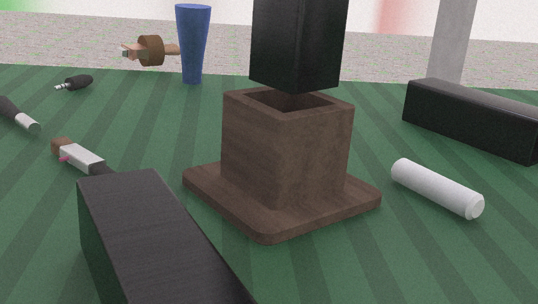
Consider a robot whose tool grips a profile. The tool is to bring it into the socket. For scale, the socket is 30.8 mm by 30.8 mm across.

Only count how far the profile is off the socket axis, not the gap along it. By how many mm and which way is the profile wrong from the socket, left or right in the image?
1.4 mm right
